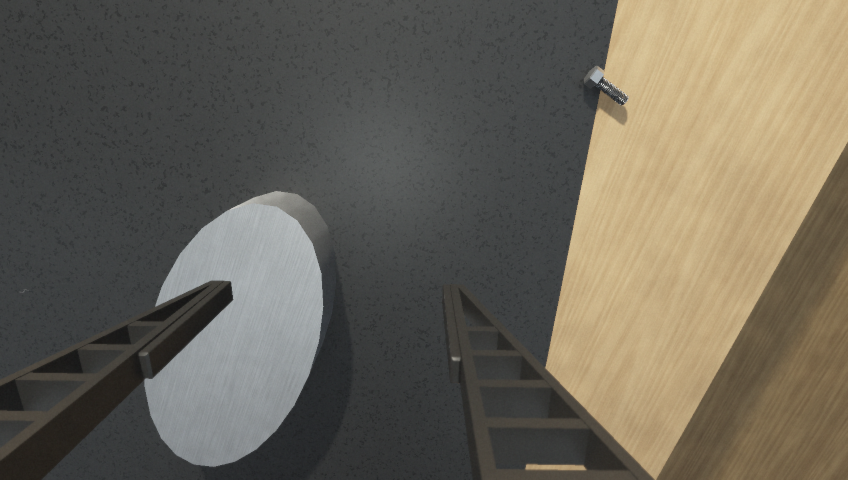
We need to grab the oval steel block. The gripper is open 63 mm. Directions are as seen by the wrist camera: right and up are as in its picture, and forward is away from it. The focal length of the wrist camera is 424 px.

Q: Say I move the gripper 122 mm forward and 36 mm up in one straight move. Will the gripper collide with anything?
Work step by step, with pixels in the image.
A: Path of the gripper's tip: [337, 291] to [379, 204]
Height above the table: 123 mm to -5 mm
After 89 mm, a finger hits the oval steel block at [301, 225].
Answer: Yes

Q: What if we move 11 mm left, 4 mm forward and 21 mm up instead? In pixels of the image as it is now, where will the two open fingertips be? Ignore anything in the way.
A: [204, 220] and [406, 224]

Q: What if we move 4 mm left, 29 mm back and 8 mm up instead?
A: [159, 269] and [430, 274]

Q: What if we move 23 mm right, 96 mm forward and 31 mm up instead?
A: [358, 209] and [478, 211]

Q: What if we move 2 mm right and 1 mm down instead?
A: [240, 293] and [449, 296]
